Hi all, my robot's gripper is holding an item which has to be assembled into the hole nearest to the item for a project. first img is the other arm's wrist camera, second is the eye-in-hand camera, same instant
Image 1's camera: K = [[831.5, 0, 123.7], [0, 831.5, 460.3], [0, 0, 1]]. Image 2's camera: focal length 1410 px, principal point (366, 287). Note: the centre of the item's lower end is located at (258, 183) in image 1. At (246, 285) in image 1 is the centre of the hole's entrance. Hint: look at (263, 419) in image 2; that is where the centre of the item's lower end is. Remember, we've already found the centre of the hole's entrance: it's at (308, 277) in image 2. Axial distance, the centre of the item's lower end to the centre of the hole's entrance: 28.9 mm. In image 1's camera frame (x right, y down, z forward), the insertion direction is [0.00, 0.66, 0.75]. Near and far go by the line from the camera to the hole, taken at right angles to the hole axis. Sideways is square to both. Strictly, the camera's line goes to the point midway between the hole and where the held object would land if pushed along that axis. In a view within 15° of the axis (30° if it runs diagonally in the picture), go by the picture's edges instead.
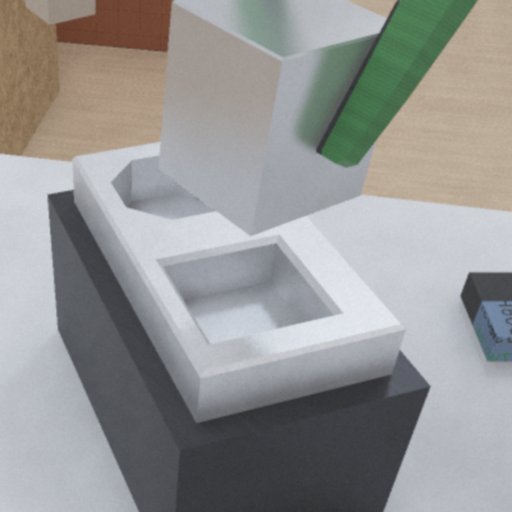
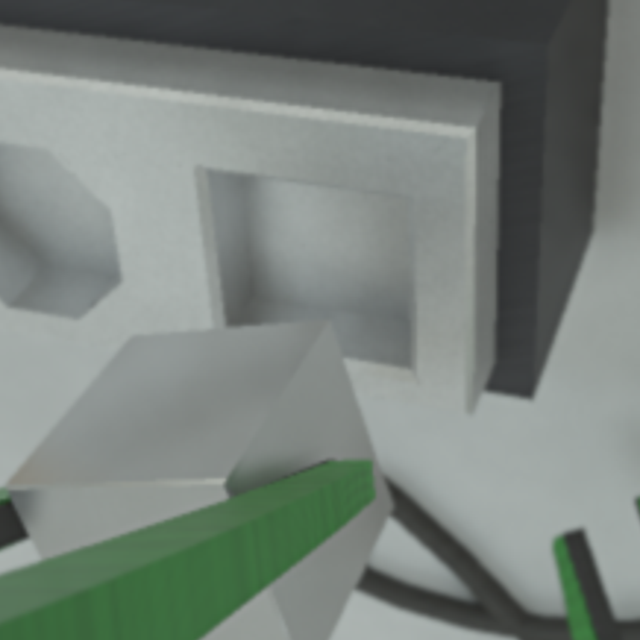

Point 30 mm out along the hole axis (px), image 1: (262, 166)
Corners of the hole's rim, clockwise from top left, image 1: (162, 261), (277, 238), (335, 311), (211, 339)
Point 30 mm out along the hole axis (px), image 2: (229, 403)
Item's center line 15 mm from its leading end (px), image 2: (217, 490)
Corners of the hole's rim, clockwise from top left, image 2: (203, 174), (404, 203), (408, 375), (222, 342)
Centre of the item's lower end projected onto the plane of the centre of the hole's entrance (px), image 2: (336, 296)
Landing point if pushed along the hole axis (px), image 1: (243, 298)
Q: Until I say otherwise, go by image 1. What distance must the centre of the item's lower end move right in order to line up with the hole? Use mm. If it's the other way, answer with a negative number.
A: 0
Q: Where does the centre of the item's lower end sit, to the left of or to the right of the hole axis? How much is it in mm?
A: 0 mm
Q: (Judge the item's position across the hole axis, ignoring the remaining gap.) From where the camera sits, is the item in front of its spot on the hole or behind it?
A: in front
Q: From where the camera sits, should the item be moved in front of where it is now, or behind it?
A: behind
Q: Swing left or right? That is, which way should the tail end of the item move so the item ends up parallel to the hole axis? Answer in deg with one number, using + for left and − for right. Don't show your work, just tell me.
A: +2
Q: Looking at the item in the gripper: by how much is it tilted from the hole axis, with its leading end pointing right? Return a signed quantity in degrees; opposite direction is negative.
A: -2
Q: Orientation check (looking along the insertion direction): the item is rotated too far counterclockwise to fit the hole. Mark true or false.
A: True
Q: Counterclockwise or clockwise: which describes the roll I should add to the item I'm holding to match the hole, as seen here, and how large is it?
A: Clockwise, 16°.
